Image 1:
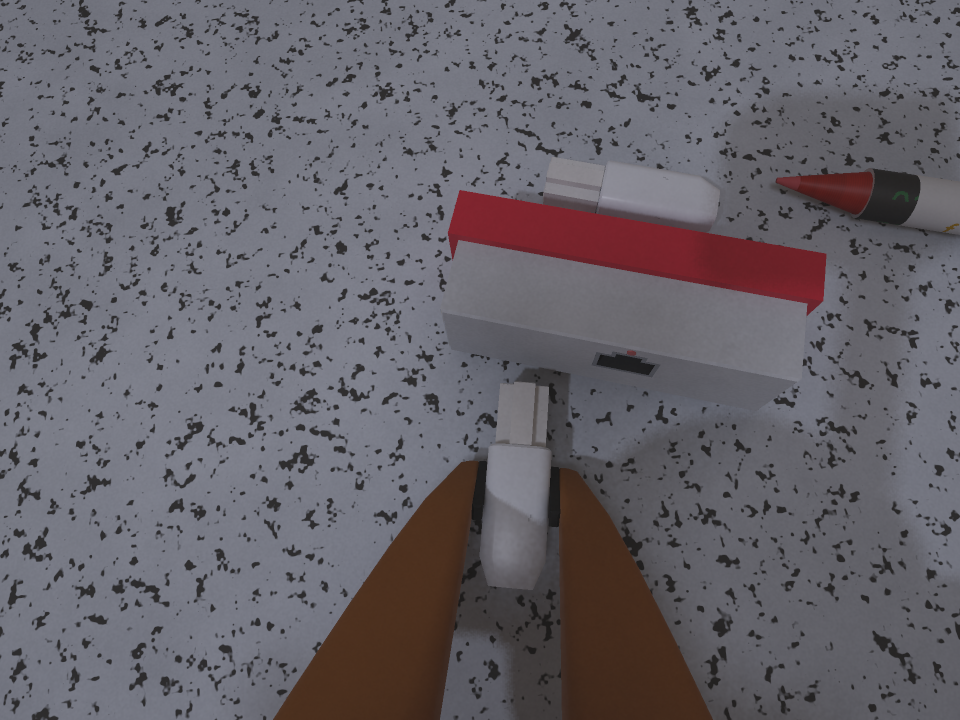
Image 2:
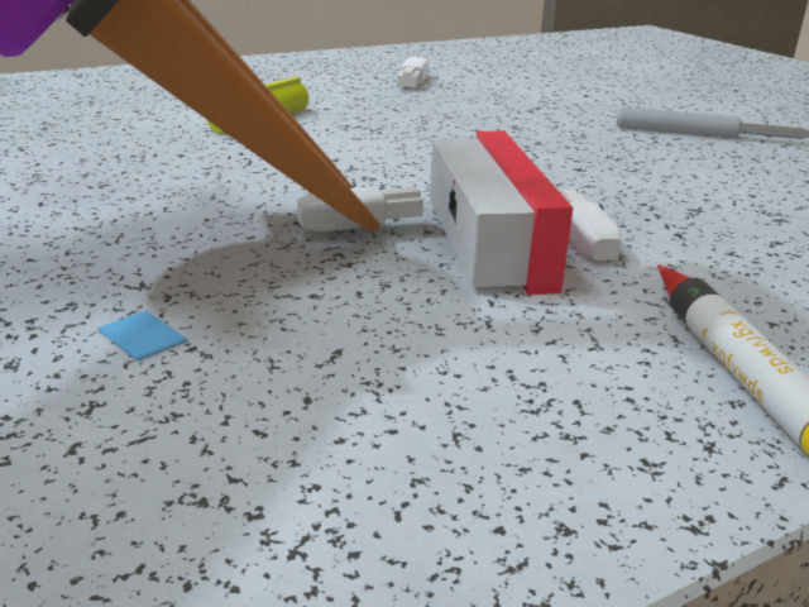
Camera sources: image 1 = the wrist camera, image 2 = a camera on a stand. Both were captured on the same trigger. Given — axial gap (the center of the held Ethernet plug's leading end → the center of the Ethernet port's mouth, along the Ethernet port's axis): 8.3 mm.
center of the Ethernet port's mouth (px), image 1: (624, 364)
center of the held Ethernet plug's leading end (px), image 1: (524, 388)
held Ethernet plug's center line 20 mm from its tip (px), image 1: (518, 470)
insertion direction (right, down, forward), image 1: [0.22, -0.92, 0.31]
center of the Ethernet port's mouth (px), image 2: (452, 205)
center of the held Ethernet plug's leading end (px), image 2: (418, 202)
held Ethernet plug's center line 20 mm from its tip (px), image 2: (367, 207)
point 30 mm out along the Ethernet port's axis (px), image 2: (368, 207)
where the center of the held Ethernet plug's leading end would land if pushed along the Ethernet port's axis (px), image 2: (440, 202)
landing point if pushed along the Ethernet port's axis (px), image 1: (531, 356)
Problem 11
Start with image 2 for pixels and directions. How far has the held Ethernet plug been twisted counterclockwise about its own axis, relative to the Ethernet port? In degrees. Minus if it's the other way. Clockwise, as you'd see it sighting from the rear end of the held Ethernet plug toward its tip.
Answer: 0
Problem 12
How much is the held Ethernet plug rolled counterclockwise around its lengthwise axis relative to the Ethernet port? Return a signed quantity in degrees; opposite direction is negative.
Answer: 0
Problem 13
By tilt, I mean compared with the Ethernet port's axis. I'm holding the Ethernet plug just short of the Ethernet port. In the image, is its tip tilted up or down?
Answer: Up
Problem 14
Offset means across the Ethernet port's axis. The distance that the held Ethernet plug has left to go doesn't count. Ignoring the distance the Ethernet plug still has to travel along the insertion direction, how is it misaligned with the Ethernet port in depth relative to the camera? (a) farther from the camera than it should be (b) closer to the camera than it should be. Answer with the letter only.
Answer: a
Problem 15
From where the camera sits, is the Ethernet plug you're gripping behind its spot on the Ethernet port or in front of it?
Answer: Behind
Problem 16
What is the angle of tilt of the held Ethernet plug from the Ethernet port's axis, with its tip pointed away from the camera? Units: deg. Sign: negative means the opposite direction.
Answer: 7
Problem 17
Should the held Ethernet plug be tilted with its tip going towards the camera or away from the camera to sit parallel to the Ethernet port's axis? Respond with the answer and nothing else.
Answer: towards
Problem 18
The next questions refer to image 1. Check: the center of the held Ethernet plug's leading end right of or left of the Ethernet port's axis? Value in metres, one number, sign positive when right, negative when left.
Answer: -0.022
